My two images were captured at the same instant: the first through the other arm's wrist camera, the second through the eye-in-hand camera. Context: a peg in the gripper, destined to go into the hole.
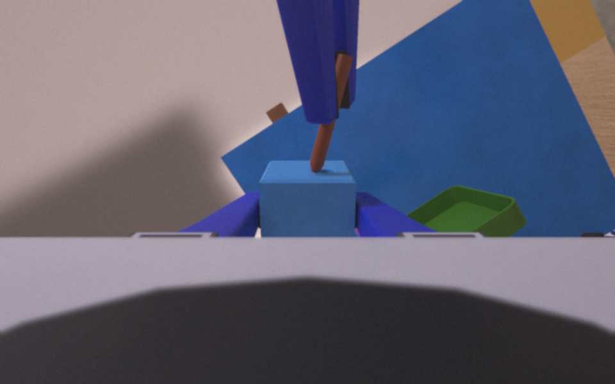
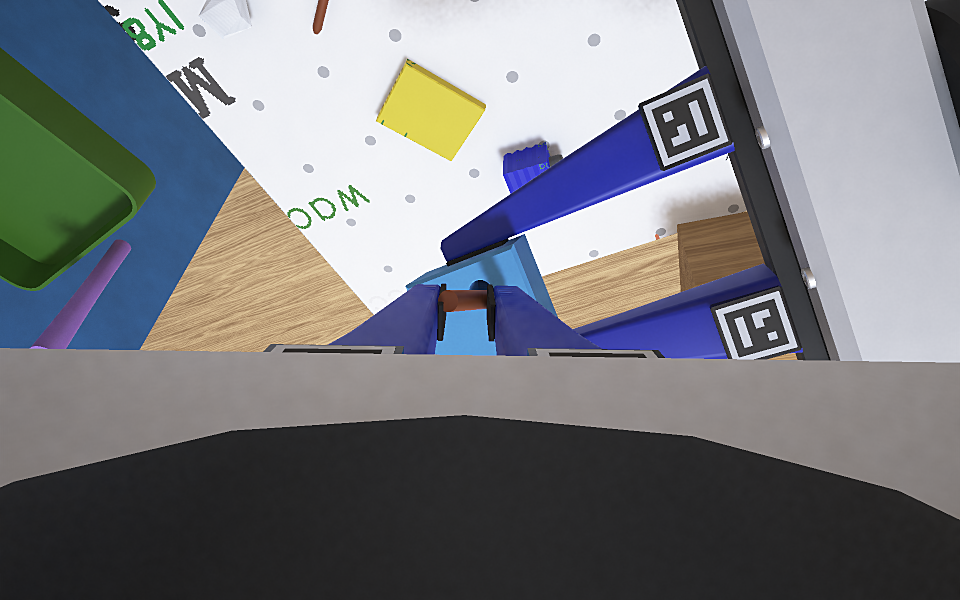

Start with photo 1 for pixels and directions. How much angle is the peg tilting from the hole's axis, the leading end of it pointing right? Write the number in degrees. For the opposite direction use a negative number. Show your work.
Leading end at (314, 172)
30 mm back along its center line: (339, 78)
If it were straight, that would be at (314, 74)
The difference has a component of 25.1 px right
At about 3.31 px/mm, that's 25.1 / 3.31 = 7.6 mm
Its rear end leans asin(7.6 / 30) = 15° that way, so its leading end points left
Final answer: -15
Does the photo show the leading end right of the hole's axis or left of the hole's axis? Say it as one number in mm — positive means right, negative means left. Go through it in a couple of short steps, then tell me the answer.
Leading end at (314, 172), hole at (325, 170)
Gap along the axis ≈ 0.7 mm
Pushed straight in, it lands at (314, 174)
Its miss has a component of 11.0 px left
Scale that way ≈ 3.04 px/mm
Offset = 11.0 / 3.04 = 3.6 mm
Final answer: -3.6
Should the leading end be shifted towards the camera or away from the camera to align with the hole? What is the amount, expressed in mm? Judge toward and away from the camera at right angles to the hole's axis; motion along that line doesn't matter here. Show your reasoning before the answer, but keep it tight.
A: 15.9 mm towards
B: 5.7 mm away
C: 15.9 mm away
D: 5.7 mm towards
Photo 1: leading end at (314, 172), hole at (325, 170)
Photo 2: leading end at (503, 298), hole at (480, 291)
Let g be the gap along the axis, d the offset away from photo 1's camera, and s the offset to the right in photo 1
s ≈ -3.6 mm
In photo 1 it looks -0.5 mm out along the axis: 0.98 g + 0.21 d = -0.5
In photo 2 it looks -3.1 mm out along the axis: 0.32 g + 0.85 d - 0.42 s = -3.1
Solving: g = 0.7 mm, d = -5.7 mm
Final answer: B
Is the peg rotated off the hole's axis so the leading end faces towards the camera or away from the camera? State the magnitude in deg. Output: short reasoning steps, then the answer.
If it were straight, the peg would be seen about 78° from end-on
It's seen about 81° from end-on
Its rear end leans 81 - 78 = 3° away from the camera, so its leading end points towards the camera
Final answer: 3° towards
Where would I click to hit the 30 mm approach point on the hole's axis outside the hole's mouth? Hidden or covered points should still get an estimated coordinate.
(326, 77)
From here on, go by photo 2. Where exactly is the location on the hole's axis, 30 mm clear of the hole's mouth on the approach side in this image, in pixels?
(449, 322)
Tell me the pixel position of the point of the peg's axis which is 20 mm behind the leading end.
(476, 299)
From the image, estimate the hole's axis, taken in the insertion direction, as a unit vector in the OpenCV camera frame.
[0.22, -0.24, 0.94]
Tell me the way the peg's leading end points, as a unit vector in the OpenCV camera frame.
[0.35, -0.02, 0.93]
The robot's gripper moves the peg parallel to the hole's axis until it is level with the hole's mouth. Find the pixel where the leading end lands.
(504, 298)
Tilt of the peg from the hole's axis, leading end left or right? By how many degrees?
8° right
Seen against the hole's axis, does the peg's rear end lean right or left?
left
